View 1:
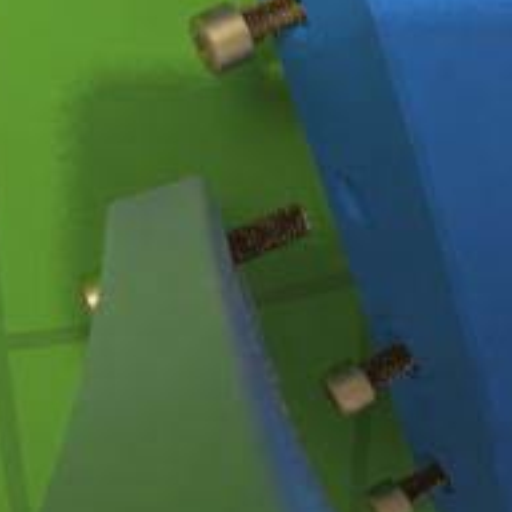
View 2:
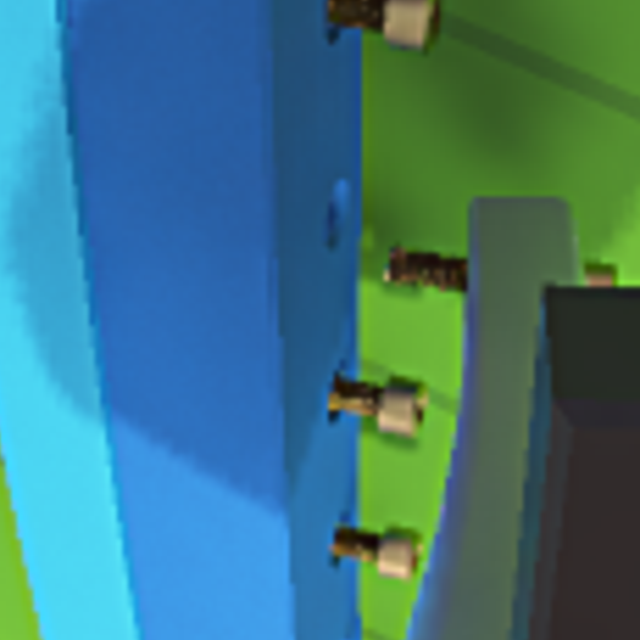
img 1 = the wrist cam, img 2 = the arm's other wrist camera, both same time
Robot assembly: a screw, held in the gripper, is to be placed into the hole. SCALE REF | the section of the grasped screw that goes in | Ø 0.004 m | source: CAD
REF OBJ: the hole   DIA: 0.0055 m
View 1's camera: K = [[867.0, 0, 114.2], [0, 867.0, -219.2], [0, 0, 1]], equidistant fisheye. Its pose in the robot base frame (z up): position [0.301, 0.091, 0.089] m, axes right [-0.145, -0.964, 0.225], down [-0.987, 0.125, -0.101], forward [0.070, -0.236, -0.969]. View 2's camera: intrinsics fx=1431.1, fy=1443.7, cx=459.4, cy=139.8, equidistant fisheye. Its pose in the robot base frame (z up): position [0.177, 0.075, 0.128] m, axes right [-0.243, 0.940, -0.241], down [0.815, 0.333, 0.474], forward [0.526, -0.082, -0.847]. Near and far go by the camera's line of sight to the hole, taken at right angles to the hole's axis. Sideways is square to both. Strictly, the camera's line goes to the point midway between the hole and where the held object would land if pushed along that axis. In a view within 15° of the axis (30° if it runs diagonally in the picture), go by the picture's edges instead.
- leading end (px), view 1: (302,217)
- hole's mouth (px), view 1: (354,202)
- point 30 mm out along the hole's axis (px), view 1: (84,331)
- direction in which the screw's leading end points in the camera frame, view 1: [0.93, -0.32, 0.18]
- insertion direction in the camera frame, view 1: [0.91, -0.33, 0.25]
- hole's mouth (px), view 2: (336,215)
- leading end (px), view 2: (391,264)
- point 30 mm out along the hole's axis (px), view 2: (634,267)
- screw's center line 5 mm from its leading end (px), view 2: (440,271)
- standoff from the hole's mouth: 6.4 mm
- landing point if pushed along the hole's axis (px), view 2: (329,252)
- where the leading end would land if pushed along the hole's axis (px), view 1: (358,187)
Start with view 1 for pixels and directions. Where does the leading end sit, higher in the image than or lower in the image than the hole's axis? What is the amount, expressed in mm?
higher, 1.1 mm
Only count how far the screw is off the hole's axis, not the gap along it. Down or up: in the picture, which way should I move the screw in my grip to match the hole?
down
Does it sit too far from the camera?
No.
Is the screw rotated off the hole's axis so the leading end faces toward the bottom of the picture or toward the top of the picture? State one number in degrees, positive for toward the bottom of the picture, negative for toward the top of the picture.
+3
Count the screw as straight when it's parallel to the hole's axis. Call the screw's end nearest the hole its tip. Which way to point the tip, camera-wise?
Away from the camera.
